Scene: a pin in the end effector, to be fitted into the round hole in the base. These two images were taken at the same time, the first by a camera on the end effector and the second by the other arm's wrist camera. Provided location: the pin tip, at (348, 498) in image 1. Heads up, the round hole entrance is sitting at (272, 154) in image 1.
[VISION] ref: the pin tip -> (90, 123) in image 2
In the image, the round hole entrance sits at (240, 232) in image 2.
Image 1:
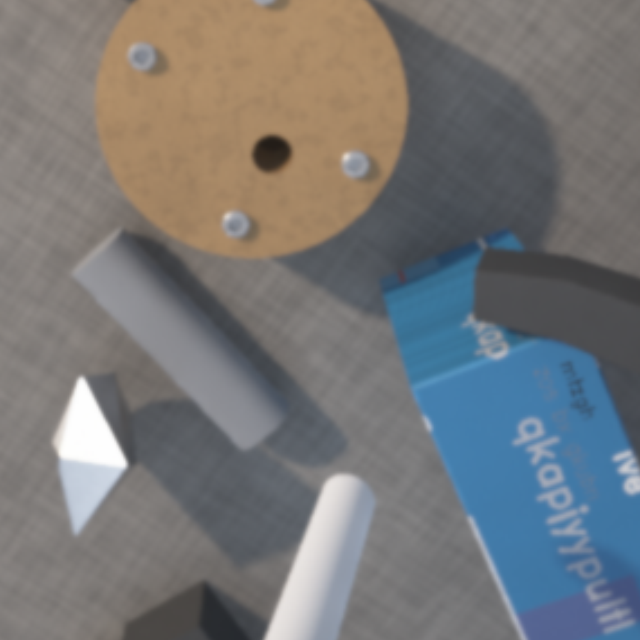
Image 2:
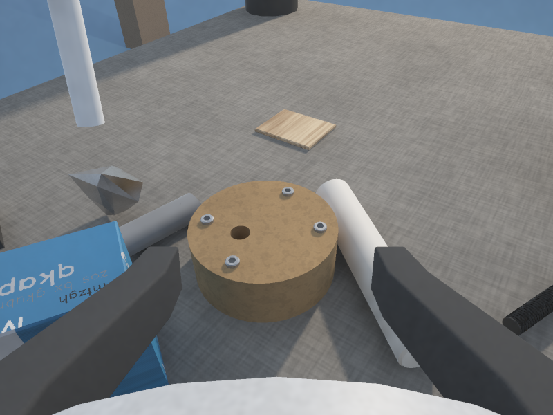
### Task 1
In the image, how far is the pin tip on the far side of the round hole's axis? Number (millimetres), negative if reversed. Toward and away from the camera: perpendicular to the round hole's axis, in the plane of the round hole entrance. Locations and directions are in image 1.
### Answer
+41

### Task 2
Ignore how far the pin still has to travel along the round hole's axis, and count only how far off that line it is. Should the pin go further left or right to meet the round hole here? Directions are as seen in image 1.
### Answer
left
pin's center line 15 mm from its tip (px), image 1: (327, 560)
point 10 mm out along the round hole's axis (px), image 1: (271, 166)
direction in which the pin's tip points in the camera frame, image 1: [0.30, -0.22, 0.93]
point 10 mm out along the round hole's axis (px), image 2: (238, 214)
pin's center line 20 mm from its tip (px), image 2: (75, 55)
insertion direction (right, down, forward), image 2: [0.02, 0.76, 0.64]
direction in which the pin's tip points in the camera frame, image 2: [0.03, 0.91, 0.42]
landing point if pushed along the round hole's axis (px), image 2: (137, 255)
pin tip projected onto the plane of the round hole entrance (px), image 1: (328, 336)
